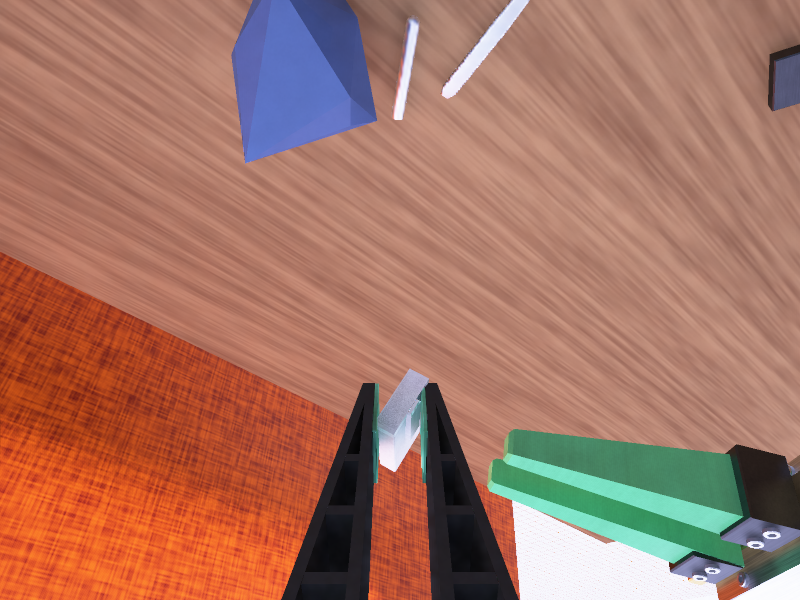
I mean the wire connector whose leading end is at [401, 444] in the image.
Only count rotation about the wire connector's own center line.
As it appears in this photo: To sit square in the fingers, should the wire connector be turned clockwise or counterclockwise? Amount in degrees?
31° counterclockwise

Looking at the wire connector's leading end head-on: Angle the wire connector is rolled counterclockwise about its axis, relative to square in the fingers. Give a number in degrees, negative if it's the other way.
31

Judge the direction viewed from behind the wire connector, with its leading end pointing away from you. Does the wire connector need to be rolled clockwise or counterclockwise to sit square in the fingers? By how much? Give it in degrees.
31° counterclockwise
